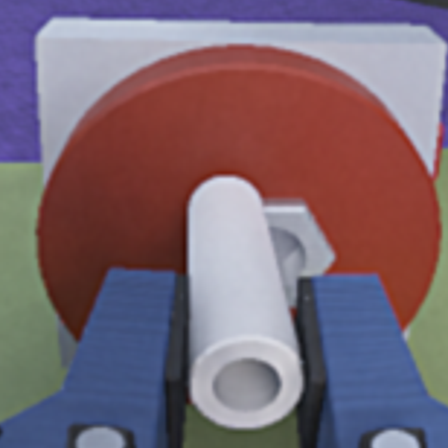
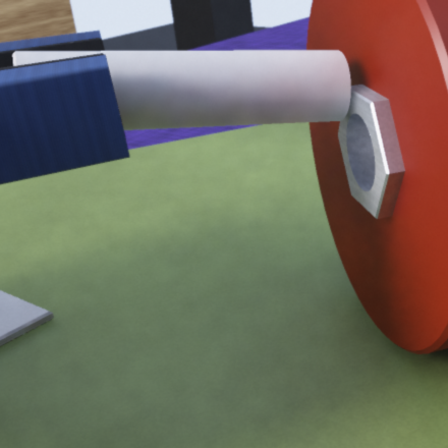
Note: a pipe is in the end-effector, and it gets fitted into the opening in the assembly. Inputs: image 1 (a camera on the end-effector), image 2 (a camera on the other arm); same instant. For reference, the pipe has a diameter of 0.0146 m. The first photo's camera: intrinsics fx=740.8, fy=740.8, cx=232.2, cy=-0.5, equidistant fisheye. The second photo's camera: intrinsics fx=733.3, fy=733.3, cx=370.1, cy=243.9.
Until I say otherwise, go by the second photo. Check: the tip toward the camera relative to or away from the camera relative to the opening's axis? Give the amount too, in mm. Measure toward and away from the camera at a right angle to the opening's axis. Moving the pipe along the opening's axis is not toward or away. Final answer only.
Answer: Away, 4.8 mm
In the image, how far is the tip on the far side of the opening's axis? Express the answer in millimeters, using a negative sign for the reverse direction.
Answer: 4.8
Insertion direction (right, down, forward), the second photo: [0.93, -0.20, 0.32]
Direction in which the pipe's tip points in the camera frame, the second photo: [0.92, -0.11, 0.39]
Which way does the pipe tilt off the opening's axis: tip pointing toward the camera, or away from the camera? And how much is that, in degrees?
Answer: Away, 3°
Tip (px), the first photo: (225,211)
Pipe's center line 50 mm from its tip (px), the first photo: (241,340)
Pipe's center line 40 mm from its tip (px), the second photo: (140,90)
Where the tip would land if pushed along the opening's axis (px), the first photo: (225,208)
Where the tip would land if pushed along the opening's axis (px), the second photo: (342,85)
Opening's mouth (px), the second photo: (360,152)
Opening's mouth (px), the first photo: (267,260)
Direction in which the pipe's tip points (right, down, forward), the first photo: [-0.05, -0.09, 0.99]
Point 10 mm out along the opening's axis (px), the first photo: (270,286)
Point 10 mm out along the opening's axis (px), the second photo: (314,160)
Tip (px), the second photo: (337,86)
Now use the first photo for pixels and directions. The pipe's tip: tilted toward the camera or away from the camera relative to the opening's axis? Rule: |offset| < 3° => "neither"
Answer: Away
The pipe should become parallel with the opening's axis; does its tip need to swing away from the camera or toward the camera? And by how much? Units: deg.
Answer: Toward, 6°
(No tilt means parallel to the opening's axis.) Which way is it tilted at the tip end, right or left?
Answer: left
